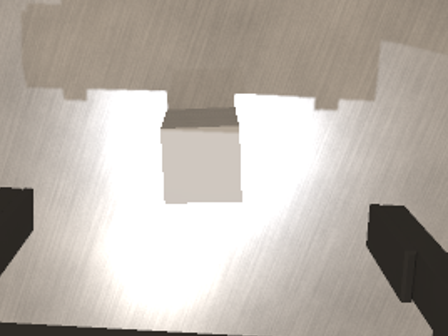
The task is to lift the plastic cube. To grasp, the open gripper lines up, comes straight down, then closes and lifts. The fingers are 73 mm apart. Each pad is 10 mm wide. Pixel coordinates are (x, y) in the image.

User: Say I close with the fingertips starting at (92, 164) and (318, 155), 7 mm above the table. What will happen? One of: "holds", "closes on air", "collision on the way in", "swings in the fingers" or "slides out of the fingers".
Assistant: holds
